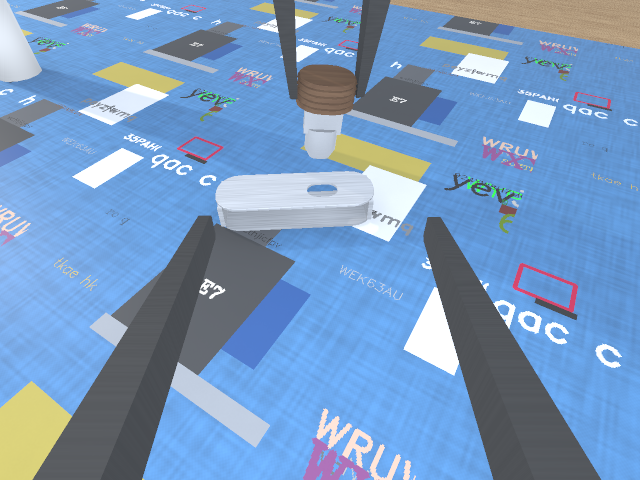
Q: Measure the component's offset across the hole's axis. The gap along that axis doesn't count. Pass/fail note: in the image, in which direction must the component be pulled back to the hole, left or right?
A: Right

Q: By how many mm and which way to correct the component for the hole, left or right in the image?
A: 2.5 mm right

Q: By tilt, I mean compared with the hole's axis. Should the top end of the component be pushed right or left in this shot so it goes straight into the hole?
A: Left.

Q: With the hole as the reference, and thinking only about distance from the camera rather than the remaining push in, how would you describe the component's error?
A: Further from the camera than the target

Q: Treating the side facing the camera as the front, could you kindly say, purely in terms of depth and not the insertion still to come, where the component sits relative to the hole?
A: Behind it
